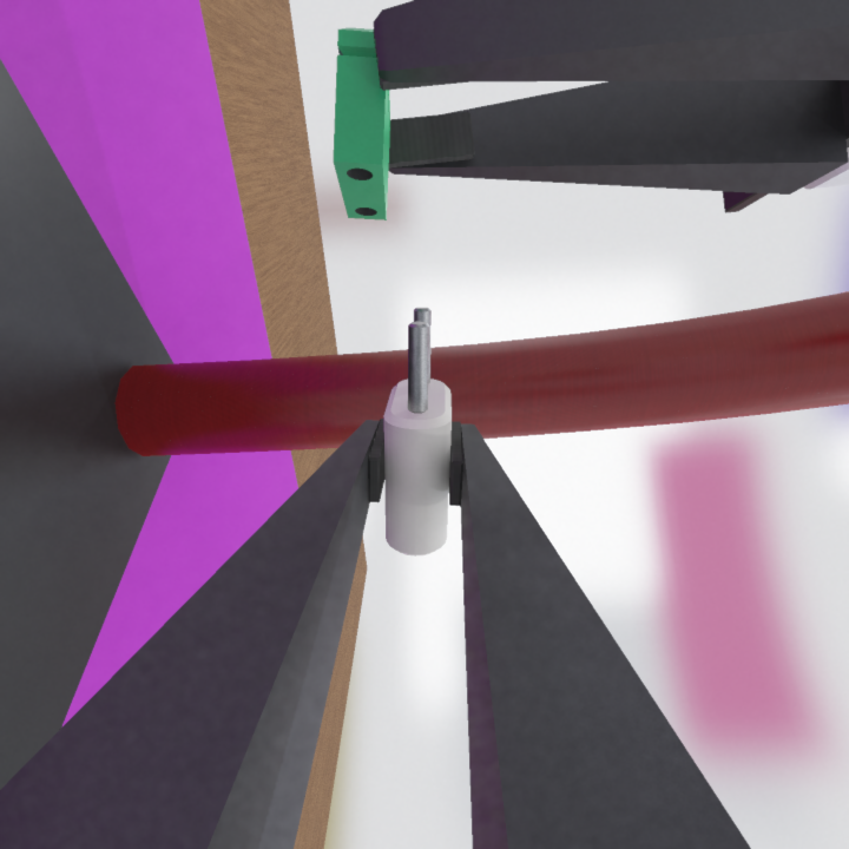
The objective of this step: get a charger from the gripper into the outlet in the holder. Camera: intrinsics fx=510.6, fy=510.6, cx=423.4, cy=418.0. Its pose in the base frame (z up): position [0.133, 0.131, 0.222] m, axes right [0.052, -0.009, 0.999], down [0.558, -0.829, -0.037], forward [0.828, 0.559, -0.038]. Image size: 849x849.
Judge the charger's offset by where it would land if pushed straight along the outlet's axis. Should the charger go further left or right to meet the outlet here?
left
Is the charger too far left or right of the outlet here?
right
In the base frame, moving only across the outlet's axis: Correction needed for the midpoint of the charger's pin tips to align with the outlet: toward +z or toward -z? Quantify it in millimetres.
13.4 mm -z
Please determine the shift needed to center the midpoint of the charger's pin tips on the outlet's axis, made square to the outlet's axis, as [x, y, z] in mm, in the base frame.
[-2.1, -0.2, -13.4]
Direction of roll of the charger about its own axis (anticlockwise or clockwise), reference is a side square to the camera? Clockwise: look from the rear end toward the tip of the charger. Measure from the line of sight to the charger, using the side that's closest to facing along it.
Anticlockwise
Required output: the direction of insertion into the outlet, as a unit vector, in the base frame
[-0.57, 0.82, 0.08]
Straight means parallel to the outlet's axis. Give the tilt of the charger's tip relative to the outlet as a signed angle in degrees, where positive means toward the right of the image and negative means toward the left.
-3°
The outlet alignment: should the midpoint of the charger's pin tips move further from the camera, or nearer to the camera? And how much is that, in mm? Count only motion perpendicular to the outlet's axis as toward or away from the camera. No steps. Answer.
0.3 mm nearer
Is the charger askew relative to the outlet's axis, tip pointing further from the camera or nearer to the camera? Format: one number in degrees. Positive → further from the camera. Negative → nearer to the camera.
-20
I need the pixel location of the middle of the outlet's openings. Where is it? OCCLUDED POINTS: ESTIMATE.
[363, 194]
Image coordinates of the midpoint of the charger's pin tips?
[420, 314]
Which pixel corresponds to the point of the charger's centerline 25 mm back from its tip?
[419, 420]
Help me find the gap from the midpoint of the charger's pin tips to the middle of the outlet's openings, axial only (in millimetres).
25.3
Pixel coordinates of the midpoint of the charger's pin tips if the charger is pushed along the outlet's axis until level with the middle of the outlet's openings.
[425, 199]
